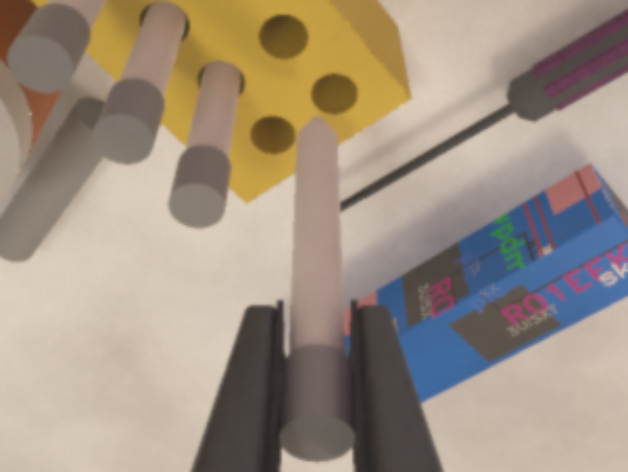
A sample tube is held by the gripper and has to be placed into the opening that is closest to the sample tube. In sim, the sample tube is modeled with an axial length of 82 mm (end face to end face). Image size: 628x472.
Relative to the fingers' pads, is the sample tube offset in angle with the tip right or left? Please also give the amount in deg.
0°
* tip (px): [317, 119]
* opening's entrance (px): [334, 94]
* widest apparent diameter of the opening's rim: 47 px
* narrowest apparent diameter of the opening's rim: 41 px
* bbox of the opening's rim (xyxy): [310, 73, 358, 114]
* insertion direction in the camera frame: [0.00, -0.57, 0.82]
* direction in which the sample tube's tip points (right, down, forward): [0.00, -0.57, 0.82]
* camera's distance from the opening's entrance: 18.5 cm
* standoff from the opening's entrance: 1.00 cm
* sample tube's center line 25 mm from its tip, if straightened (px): [317, 188]
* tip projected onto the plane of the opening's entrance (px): [317, 96]
